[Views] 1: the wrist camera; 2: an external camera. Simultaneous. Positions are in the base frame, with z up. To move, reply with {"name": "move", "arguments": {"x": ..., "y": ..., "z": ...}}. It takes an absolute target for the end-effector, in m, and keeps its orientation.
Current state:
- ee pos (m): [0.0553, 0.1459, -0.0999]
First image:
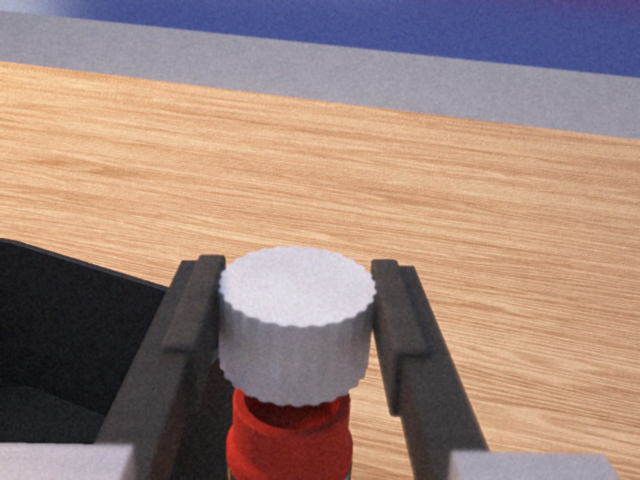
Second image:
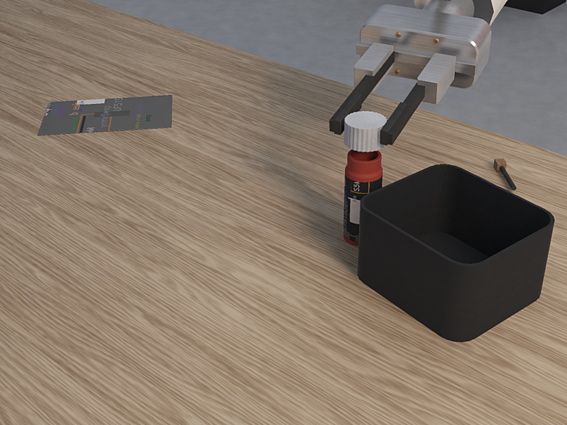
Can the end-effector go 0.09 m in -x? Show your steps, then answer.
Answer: Now at [0.0553, 0.1459, -0.0999]
Move by [-0.0900, 0.0000, 0.0000]
x: 0.0553 - 0.0900 = -0.0347
y: 0.1459 + 0.0000 = 0.1459
z: -0.0999 + 0.0000 = -0.0999
Final answer: {"name": "move", "arguments": {"x": -0.0347, "y": 0.1459, "z": -0.0999}}
